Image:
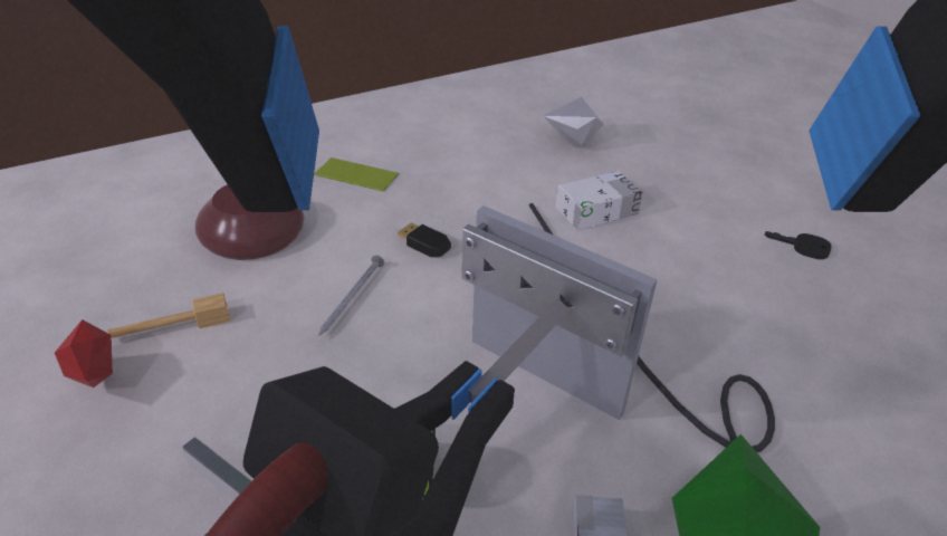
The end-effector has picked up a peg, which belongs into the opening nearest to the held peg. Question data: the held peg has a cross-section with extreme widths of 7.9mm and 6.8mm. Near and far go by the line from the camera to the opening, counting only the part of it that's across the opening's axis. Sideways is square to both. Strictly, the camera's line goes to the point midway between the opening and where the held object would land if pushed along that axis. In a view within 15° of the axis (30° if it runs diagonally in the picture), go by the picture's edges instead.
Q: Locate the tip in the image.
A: [561, 305]
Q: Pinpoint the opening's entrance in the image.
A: [564, 303]
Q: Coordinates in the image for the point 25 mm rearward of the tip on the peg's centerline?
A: [532, 336]
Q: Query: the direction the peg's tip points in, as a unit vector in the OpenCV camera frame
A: [0.58, -0.50, 0.64]
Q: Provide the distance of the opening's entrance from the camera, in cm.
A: 32.8 cm
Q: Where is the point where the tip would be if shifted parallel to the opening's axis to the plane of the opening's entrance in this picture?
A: [564, 303]
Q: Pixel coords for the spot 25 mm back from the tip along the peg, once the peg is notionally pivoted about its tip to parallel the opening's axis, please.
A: [532, 336]
